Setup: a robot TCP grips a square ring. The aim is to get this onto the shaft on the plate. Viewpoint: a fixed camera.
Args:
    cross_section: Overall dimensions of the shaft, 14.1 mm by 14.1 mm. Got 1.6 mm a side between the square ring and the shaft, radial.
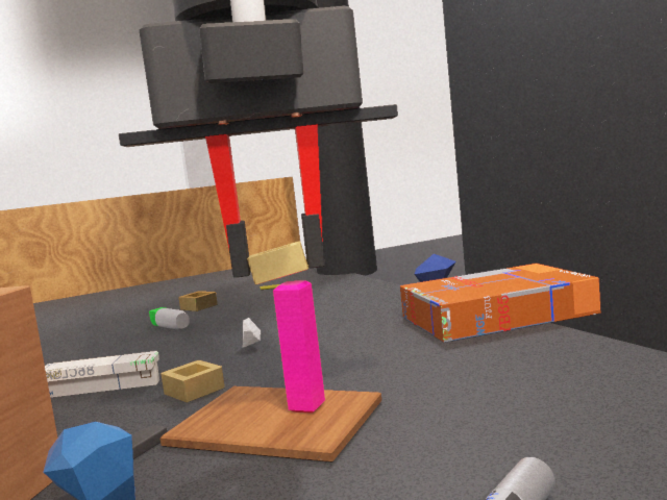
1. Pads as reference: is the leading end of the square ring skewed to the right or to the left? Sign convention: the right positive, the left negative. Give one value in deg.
+10

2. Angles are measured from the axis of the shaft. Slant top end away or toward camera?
toward

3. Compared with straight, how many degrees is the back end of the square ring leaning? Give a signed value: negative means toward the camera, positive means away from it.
+4°

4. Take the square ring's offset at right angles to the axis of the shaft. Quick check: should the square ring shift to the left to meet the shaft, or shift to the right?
It should shift to the right.

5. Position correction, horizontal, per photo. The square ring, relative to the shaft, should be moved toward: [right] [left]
Right

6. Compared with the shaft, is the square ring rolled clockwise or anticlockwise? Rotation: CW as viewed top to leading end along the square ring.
Anticlockwise

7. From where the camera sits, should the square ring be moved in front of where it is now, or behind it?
in front

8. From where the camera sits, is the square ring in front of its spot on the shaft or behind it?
behind

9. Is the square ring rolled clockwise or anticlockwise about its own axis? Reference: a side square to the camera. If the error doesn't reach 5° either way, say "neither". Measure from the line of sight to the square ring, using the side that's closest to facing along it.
neither

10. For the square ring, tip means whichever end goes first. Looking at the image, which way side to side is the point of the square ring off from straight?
Right

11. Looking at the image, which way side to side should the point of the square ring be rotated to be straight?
Left
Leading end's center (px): (282, 274)
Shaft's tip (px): (291, 283)
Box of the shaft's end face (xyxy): [278, 280, 305, 285]
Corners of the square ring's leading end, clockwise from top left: (257, 279), (306, 265), (309, 269), (254, 285)
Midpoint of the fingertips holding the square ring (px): (279, 269)
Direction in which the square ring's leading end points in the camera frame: [0.28, 0.96, 0.07]
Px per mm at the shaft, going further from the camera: 0.4
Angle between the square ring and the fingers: 10°
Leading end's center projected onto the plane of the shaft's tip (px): (282, 281)
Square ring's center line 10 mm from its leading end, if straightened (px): (279, 255)
